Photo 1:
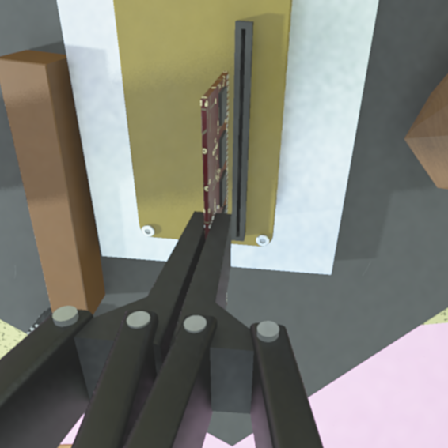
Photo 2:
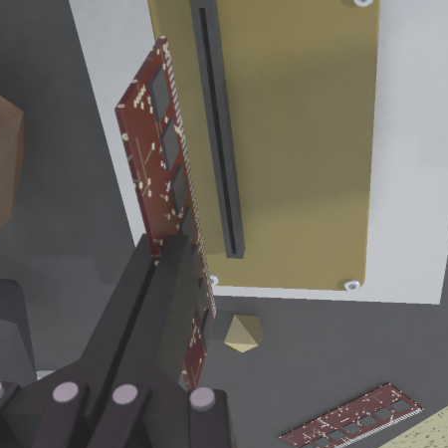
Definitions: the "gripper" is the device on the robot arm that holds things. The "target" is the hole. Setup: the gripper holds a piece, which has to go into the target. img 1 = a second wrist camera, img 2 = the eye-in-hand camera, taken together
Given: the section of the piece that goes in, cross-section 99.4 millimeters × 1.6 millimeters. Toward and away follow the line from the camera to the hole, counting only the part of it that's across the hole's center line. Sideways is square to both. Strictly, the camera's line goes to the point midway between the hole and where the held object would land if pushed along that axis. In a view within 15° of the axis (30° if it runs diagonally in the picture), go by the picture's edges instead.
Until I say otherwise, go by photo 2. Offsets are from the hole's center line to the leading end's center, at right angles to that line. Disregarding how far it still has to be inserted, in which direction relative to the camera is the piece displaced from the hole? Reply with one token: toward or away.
toward

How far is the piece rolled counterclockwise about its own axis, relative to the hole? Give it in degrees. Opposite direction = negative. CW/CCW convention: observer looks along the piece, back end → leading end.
0

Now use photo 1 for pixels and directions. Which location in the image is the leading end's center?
(225, 204)

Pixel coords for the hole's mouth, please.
(240, 146)

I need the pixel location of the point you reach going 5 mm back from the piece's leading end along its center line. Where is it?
(223, 210)

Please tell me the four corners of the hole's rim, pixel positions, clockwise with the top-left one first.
(240, 34), (245, 35), (239, 233), (236, 233)

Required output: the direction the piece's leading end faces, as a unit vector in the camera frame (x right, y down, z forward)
[0.03, -0.51, 0.86]

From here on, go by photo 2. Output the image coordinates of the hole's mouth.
(220, 149)

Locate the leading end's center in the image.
(193, 197)

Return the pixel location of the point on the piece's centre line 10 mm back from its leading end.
(185, 218)

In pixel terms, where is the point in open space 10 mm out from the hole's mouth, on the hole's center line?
(215, 164)

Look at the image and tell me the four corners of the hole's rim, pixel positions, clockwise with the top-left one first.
(199, 15), (205, 15), (235, 249), (231, 249)

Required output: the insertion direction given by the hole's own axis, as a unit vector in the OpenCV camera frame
[0.03, -0.68, 0.74]

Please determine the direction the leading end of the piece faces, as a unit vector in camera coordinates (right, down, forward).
[0.03, -0.68, 0.74]

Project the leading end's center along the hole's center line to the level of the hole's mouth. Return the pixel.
(218, 127)

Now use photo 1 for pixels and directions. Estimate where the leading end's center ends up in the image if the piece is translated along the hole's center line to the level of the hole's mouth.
(238, 164)
